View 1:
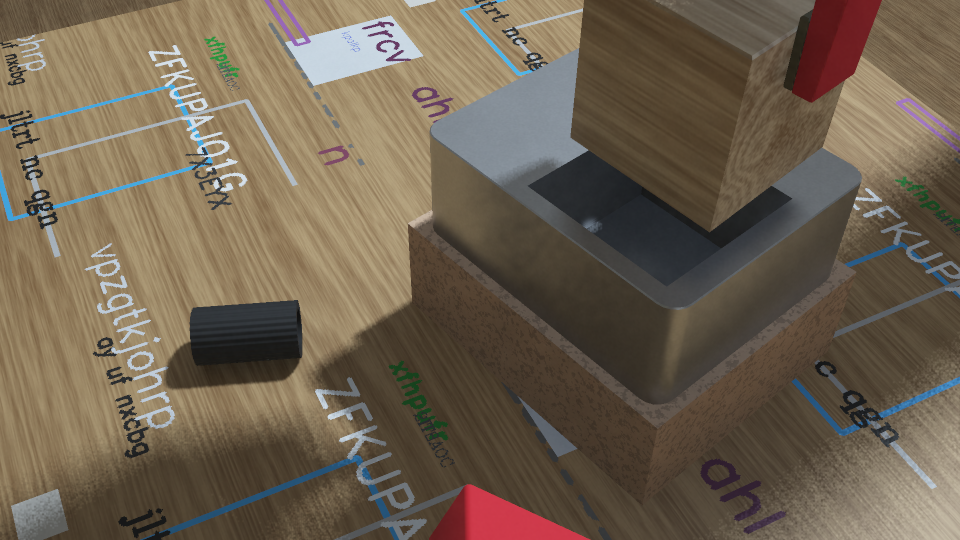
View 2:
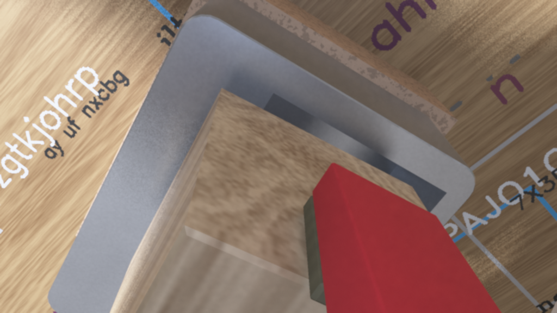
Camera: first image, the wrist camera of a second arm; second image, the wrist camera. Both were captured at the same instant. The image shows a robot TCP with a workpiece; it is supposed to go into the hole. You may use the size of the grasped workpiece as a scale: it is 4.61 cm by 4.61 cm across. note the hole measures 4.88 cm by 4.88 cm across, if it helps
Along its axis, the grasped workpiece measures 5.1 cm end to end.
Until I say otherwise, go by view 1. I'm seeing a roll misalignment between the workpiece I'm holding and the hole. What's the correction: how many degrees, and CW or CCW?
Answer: 2° CW
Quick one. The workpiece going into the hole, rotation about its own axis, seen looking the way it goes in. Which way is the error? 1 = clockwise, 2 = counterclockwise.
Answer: 2
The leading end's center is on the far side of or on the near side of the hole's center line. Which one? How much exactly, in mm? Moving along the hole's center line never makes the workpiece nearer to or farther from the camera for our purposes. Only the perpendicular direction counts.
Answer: 9 mm to the far side
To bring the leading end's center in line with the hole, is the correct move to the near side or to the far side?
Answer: near side
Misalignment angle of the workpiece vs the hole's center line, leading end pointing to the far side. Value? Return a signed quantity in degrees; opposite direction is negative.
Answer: 3
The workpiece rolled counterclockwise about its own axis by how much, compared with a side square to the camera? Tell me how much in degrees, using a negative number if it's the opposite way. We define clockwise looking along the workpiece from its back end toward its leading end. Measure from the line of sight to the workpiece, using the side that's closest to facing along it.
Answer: -32
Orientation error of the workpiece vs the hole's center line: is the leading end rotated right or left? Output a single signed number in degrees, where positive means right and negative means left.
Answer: -1
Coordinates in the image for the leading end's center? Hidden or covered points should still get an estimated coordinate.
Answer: [695, 143]
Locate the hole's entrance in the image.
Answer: [659, 192]
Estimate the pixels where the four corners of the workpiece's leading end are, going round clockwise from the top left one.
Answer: [573, 139], [684, 68], [819, 148], [708, 231]
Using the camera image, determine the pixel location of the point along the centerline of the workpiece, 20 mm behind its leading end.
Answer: [709, 82]
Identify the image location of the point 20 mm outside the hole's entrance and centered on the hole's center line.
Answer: [669, 131]
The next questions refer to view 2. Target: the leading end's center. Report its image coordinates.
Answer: [268, 222]
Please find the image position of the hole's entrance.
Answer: [307, 221]
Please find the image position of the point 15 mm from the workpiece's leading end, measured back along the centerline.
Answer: [269, 263]
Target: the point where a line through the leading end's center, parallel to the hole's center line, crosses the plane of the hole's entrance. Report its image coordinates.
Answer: [269, 199]
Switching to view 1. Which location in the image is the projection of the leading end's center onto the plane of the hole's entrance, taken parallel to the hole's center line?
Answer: [690, 174]
